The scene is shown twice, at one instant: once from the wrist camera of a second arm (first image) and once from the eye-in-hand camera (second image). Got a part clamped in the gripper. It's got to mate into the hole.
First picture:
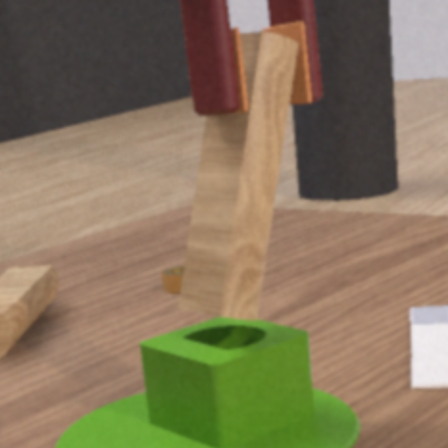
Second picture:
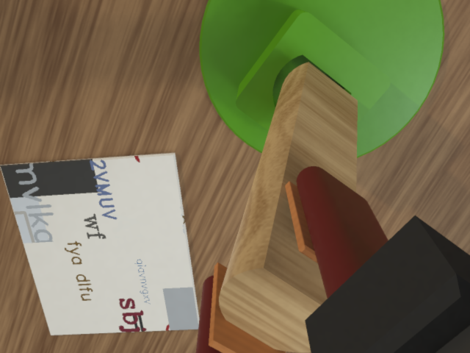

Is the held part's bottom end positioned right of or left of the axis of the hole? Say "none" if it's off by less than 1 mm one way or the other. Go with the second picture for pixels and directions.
Right

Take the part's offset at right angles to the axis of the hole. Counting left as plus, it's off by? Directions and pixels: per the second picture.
-1.3 mm

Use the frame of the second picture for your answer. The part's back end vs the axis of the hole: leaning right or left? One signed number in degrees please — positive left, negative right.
10

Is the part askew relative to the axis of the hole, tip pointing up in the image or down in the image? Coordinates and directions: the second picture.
Up

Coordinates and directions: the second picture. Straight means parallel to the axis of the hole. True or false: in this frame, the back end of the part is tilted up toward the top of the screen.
False

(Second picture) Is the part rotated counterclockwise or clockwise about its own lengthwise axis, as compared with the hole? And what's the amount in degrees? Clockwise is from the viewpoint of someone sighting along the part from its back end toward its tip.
0°

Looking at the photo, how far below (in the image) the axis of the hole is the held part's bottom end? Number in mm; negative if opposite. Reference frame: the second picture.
-0.4
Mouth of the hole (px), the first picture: [223, 337]
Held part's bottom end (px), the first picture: [216, 314]
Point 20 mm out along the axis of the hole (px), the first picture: [216, 268]
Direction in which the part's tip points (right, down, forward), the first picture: [-0.15, 0.99, 0.08]
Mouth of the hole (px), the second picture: [311, 93]
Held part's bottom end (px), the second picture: [318, 96]
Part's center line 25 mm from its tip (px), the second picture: [311, 143]
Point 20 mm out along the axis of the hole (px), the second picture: [320, 108]
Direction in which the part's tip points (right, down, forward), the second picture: [0.21, -0.60, 0.77]
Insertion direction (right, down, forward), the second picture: [0.04, -0.37, 0.93]
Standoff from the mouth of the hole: 6.9 mm
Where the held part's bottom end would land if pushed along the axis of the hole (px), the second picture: [316, 92]
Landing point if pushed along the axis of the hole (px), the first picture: [218, 337]

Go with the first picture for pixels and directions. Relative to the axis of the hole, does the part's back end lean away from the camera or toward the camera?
Away
